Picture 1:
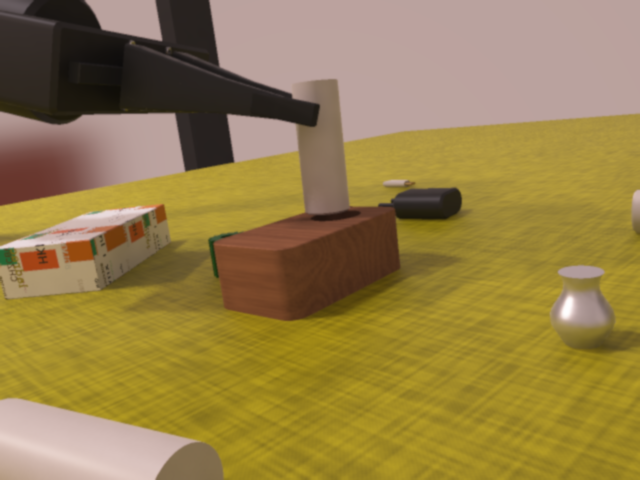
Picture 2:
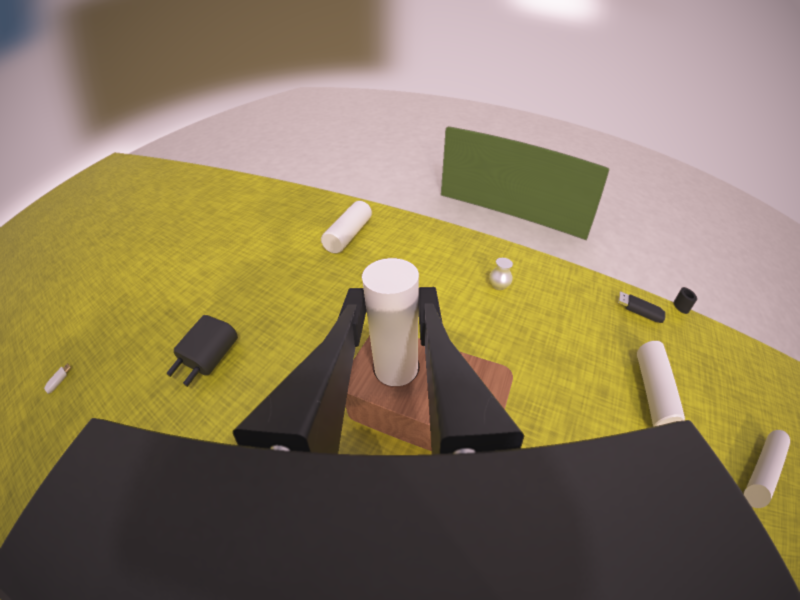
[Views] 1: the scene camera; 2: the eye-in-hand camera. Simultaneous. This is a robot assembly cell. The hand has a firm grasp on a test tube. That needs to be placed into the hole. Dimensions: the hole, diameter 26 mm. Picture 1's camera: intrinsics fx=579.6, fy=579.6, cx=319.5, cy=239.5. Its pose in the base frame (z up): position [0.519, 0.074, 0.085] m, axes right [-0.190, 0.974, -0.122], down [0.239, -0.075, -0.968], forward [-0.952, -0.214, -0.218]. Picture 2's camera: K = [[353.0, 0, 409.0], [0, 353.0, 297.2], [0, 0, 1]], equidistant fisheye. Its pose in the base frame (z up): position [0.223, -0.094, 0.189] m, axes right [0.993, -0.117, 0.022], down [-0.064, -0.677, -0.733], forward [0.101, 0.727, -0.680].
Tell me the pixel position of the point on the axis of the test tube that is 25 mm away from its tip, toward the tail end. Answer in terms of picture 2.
(394, 338)
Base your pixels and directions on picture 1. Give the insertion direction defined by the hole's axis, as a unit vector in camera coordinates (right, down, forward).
[0.12, 0.97, 0.22]
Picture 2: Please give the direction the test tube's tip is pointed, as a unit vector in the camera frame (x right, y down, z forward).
[0.01, 0.74, 0.67]
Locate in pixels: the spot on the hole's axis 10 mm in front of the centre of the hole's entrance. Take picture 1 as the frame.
(333, 196)
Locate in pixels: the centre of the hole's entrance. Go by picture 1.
(335, 215)
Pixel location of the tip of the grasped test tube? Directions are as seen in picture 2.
(396, 369)
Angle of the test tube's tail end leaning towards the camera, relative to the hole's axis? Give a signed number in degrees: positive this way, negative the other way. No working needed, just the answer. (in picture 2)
-1
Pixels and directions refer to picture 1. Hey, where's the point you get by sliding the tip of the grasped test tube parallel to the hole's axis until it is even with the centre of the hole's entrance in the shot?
(328, 216)
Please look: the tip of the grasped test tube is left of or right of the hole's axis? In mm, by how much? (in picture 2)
0.1 mm right
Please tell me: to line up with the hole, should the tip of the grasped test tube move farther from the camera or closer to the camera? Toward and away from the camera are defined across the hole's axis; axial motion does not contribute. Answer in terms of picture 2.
farther
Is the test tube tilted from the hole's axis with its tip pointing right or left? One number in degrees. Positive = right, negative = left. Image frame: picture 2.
2
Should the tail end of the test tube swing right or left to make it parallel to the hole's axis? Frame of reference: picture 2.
right
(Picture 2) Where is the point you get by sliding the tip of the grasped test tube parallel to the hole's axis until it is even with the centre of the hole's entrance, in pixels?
(396, 372)
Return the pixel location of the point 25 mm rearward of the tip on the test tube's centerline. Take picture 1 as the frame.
(322, 162)
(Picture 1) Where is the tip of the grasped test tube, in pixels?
(327, 211)
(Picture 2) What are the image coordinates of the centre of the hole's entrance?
(396, 366)
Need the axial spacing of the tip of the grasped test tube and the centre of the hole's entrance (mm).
2.4
